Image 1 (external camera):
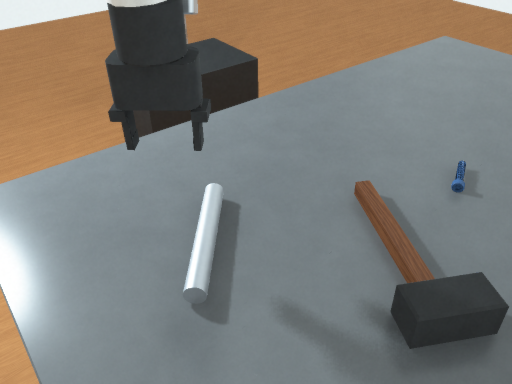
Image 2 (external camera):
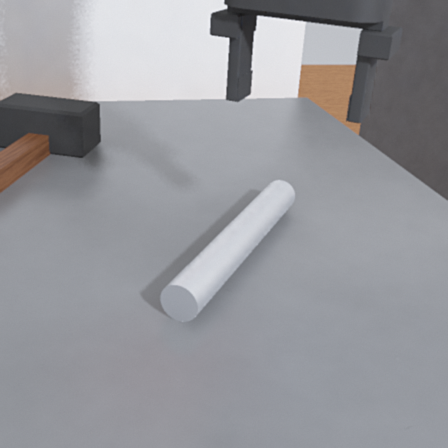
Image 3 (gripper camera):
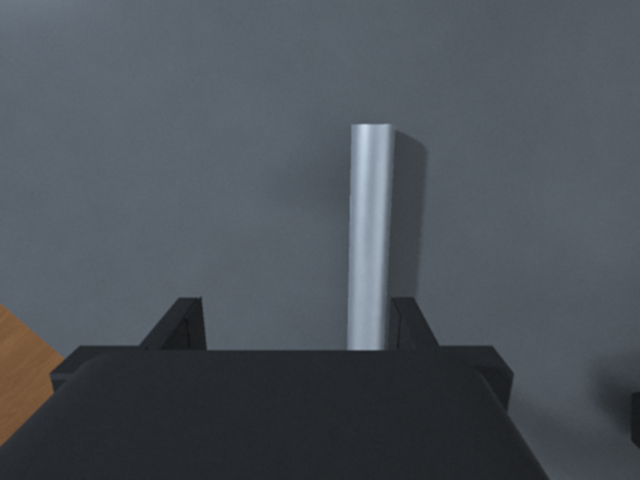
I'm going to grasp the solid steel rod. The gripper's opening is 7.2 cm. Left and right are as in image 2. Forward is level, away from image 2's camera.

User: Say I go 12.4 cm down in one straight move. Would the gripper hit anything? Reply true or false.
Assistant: true
